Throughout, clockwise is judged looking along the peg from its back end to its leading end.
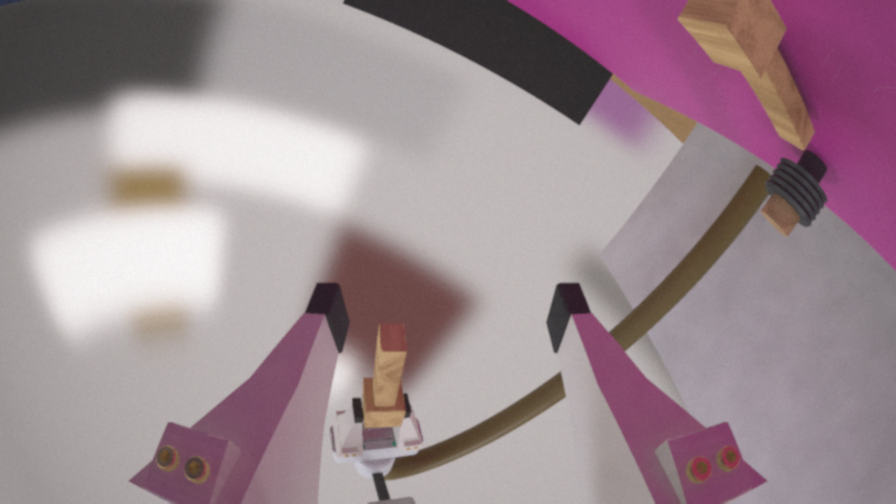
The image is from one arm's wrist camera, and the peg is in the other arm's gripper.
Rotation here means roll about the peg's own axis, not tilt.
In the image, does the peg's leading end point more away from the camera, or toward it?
Toward

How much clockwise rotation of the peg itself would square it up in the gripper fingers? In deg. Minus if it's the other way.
5
